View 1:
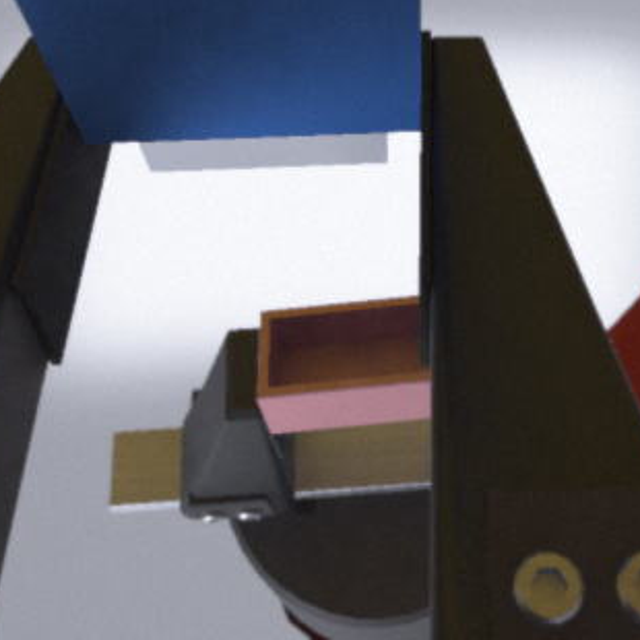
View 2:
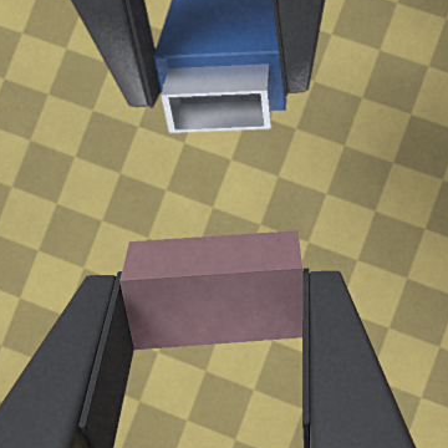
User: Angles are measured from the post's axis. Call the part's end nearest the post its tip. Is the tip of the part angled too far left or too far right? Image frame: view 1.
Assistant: Too far left
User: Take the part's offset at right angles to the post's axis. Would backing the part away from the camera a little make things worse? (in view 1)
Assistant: No
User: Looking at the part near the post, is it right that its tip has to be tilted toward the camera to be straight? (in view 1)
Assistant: Yes
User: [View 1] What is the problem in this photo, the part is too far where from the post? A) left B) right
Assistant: B
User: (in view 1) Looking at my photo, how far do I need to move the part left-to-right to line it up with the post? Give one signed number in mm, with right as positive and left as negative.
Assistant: -6.5 mm
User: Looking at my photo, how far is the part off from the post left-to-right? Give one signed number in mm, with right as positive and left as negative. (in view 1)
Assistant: +6.5 mm
